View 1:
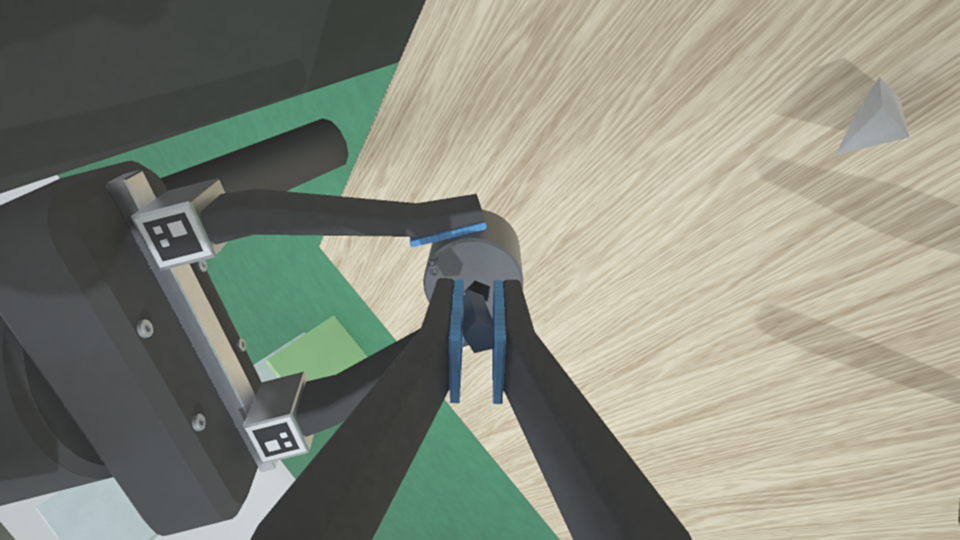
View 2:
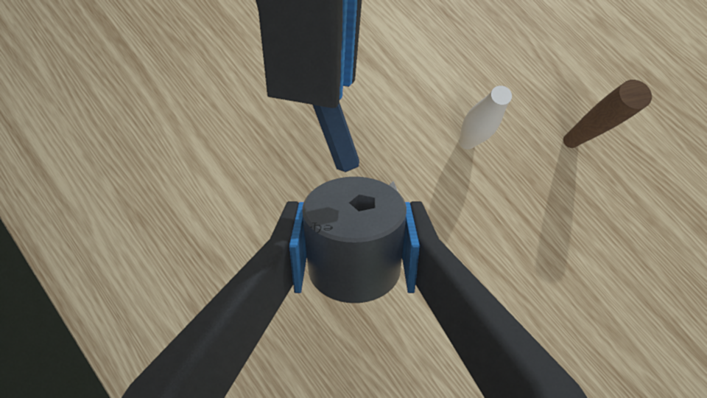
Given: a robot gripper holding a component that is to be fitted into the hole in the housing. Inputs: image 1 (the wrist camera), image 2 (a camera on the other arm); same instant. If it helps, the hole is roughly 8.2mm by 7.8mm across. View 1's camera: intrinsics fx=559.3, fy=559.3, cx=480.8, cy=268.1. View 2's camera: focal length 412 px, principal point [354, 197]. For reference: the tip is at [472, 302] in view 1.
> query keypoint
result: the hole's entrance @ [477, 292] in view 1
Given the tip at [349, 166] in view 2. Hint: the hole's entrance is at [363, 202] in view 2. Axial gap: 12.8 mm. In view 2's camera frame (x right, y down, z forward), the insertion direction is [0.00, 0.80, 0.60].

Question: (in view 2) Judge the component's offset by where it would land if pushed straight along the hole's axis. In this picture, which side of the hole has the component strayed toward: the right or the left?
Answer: It has strayed toward the left.

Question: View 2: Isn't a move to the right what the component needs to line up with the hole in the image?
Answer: Yes

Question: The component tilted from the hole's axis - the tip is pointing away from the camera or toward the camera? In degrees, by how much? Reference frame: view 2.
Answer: Toward, 9 degrees

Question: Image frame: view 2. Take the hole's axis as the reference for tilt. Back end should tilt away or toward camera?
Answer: toward

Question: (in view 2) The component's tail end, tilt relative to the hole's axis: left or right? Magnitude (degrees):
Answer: Left, 18 degrees

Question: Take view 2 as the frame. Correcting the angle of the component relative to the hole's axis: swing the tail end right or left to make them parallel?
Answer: Right

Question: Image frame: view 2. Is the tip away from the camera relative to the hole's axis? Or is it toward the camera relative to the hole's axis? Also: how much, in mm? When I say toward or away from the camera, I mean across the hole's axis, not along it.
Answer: Toward, 0.5 mm
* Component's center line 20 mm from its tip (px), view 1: [475, 315]
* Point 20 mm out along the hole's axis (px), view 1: [476, 327]
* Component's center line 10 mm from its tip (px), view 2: [337, 134]
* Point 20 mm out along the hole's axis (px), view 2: [364, 143]
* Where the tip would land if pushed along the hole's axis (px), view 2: [349, 203]
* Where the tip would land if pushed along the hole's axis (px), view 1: [473, 281]
